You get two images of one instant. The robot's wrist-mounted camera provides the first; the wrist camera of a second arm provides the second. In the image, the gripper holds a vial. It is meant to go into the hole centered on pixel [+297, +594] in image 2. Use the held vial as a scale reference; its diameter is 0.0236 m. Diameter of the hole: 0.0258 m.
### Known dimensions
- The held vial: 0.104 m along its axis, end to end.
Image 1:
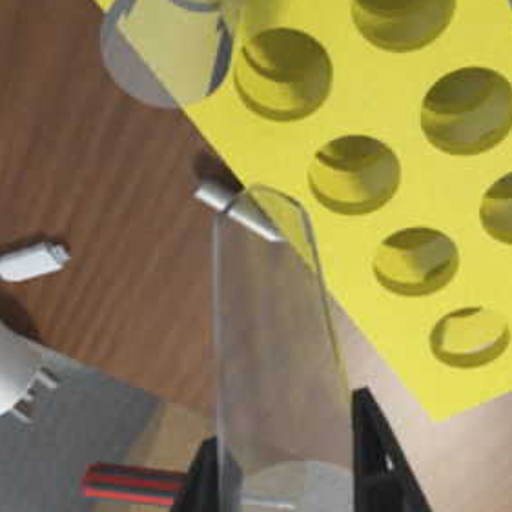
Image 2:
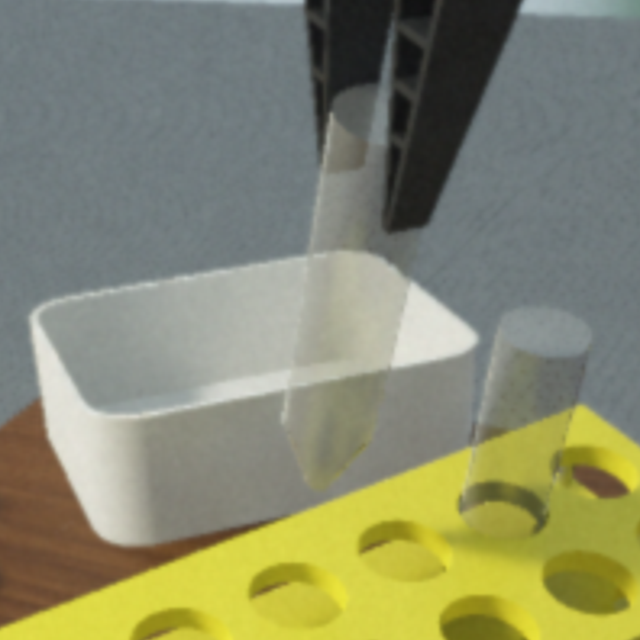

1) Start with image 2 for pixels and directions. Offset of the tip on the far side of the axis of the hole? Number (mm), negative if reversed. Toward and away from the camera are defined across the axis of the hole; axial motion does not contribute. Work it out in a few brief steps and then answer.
Image 2: tip at (317, 483), hole at (297, 594)
Image 1: tip at (257, 191), hole at (354, 176)
Let g be the gap along the axis, d the offset away from image 2's camera, and s the offset to the right in image 2
s ≈ 2.0 mm
In image 2 it looks 29.8 mm out along the axis: 0.74 g + 0.67 d = 29.8
In image 1 it looks -25.0 mm across the axis (right is positive): -0.97 d + 0.23 s = -25.0
Solving: g = 16.5 mm, d = 26.2 mm
Answer: 26.2

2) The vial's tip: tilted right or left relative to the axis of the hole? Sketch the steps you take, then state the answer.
Tip at (317, 483)
50 mm back along its center line: (347, 329)
If it were straight, that would be at (336, 315)
The difference has a component of 12.1 px right
At about 4.27 px/mm, that's 12.1 / 4.27 = 2.8 mm
Its rear end leans asin(2.8 / 50) = 3° that way, so its tip points left
Answer: Left

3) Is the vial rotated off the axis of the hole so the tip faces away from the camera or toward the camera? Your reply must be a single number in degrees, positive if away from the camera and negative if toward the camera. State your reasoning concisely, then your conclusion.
If it were straight, the vial would be seen about 52° from end-on
It's seen about 47° from end-on
Its rear end leans 52 - 47 = 5° toward the camera, so its tip points away from the camera
Answer: 5

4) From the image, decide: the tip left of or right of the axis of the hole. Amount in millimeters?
Right, 2.0 mm
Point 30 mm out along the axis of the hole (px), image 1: (360, 237)
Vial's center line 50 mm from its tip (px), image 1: (272, 306)
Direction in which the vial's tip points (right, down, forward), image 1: [-0.11, -0.52, 0.85]
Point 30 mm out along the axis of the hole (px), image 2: (307, 504)
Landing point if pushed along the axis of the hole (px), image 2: (312, 531)
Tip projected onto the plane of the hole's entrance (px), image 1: (260, 160)
